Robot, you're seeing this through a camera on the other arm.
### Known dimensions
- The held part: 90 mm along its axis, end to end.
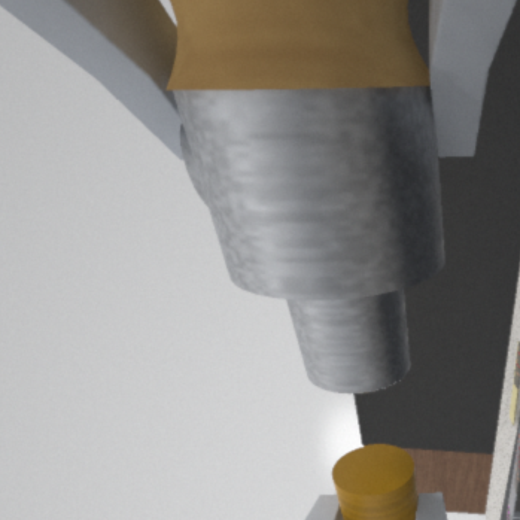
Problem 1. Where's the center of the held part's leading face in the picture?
(359, 368)
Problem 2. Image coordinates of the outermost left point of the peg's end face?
(331, 474)
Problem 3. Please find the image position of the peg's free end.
(373, 468)
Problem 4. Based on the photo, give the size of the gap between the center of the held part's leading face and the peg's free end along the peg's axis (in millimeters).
19.4
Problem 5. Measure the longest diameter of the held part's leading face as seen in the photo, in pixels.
103
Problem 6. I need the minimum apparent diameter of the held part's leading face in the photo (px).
47
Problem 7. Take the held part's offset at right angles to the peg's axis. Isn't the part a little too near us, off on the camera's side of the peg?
No
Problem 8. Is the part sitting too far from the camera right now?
Yes
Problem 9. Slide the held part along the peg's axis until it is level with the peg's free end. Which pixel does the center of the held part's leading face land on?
(371, 434)
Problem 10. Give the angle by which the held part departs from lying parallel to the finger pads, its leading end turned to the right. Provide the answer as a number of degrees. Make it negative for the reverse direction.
0
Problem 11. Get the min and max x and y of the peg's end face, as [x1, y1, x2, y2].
[331, 444, 414, 495]
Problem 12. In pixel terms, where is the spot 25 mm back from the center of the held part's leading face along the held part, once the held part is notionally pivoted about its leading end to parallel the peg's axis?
(338, 252)
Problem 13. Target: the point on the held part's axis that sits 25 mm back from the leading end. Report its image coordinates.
(338, 252)
